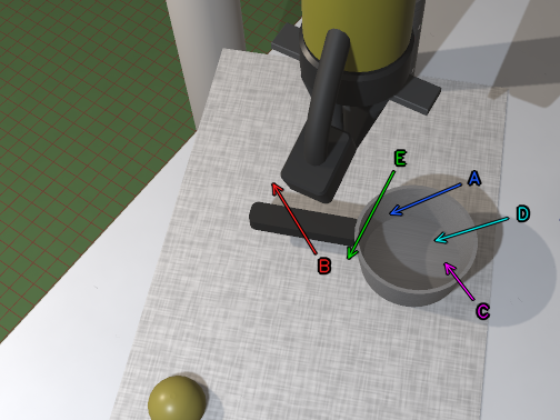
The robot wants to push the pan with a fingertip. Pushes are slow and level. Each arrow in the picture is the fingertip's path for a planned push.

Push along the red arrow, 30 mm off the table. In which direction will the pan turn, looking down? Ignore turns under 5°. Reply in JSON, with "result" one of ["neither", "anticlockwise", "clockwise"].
{"result": "clockwise"}
